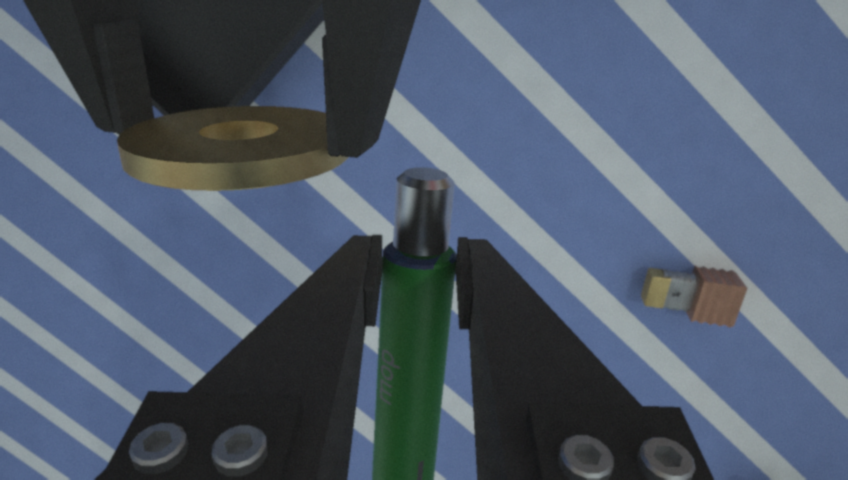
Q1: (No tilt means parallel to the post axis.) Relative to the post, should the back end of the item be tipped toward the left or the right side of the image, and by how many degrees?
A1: Toward the right side, 3 degrees

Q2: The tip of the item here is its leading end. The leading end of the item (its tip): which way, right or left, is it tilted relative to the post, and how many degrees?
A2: Right, 3°

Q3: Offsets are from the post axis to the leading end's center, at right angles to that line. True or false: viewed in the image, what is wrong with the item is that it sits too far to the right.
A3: False
